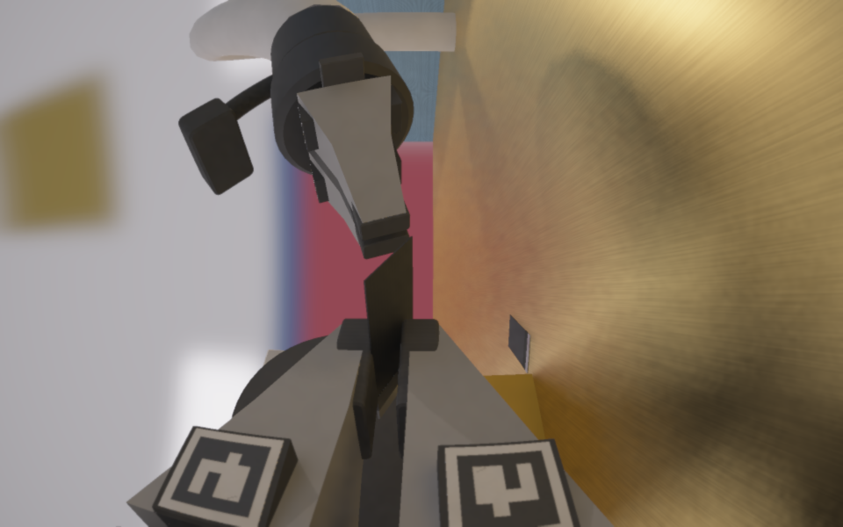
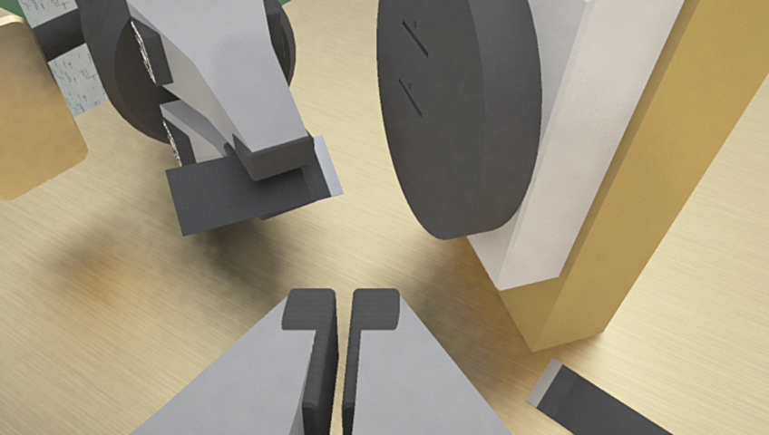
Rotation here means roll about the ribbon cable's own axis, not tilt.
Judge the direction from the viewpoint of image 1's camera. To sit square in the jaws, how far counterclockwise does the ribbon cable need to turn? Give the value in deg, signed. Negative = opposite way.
+26

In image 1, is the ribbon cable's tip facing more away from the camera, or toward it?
Away

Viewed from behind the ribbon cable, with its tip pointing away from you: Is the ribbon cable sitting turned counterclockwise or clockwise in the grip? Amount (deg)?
26° clockwise

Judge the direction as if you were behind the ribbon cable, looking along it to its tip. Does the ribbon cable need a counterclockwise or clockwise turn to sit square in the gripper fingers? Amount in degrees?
26° counterclockwise
